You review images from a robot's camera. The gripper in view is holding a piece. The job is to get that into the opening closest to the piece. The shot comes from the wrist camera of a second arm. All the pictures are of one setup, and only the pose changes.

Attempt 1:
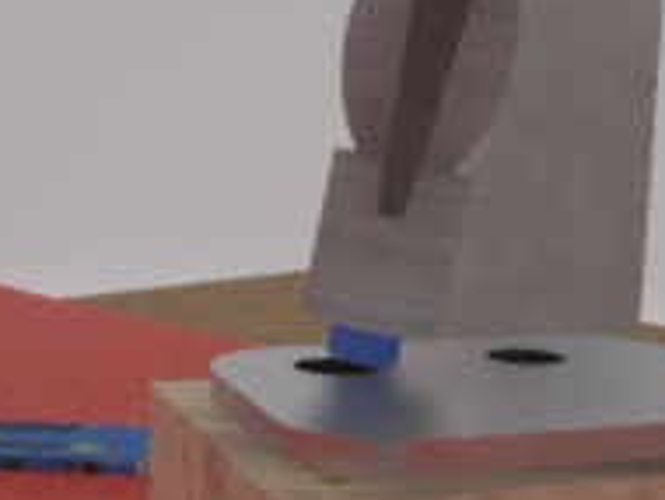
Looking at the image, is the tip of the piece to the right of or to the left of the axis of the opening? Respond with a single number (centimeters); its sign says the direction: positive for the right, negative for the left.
0.47
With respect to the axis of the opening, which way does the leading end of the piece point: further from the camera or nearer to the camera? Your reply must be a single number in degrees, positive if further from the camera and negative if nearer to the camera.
-2
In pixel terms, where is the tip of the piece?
(360, 358)
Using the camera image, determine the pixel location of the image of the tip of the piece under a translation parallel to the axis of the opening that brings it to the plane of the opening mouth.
(360, 367)
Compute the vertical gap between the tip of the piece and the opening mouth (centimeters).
0.18 cm

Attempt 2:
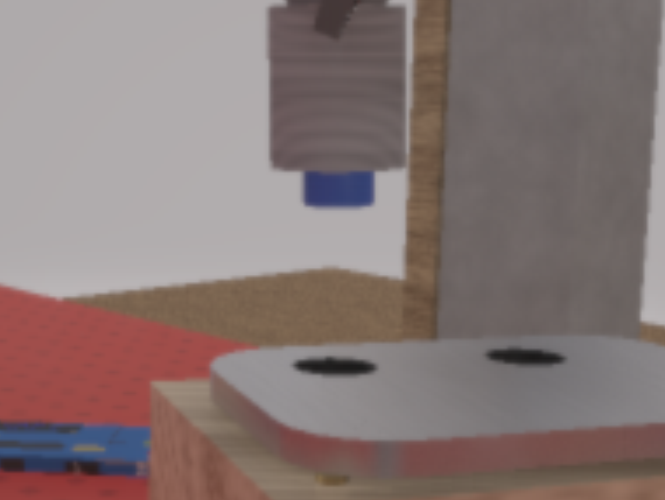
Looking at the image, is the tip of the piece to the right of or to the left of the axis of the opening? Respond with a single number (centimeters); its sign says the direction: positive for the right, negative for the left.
-0.02
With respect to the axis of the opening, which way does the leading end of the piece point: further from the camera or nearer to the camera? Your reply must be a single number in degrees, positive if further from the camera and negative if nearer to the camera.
0
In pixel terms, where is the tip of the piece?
(338, 204)
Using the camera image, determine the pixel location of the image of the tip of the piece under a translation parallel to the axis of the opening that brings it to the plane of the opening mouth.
(334, 352)
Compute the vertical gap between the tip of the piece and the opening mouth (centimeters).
2.87 cm

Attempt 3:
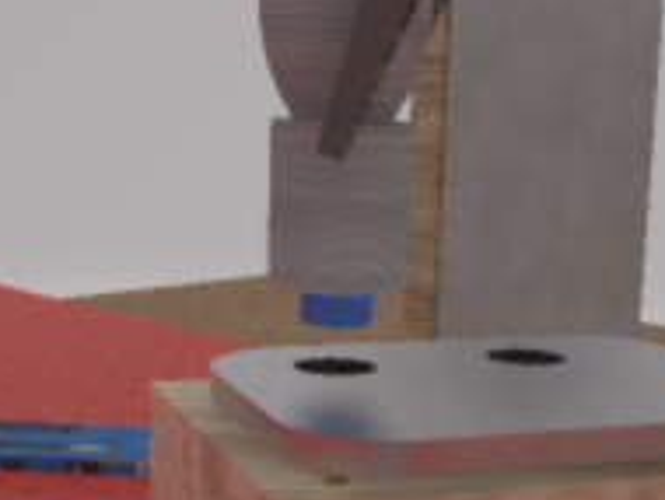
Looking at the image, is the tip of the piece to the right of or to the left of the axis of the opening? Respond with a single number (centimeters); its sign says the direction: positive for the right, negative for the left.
0.00
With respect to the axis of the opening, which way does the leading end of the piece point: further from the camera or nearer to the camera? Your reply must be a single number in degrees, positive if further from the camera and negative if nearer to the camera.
0
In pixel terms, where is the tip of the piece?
(336, 321)
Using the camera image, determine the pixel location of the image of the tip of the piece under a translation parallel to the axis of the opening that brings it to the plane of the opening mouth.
(335, 366)
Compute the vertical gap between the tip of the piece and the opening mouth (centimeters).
0.84 cm

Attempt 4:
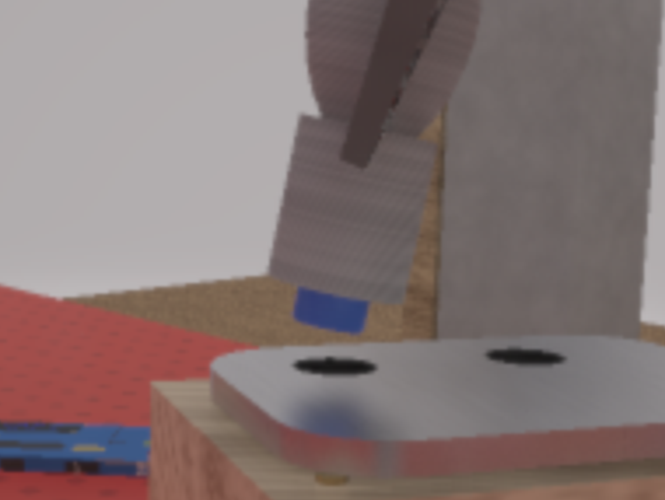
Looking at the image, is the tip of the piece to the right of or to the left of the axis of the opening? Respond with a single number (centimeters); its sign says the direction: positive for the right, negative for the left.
-0.16
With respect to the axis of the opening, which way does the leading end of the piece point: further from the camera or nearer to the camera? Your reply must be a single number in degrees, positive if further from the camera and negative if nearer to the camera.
-3
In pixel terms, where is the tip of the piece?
(327, 324)
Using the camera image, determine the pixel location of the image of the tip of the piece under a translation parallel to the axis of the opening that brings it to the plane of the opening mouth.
(326, 365)
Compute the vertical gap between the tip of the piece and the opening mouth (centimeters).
0.77 cm
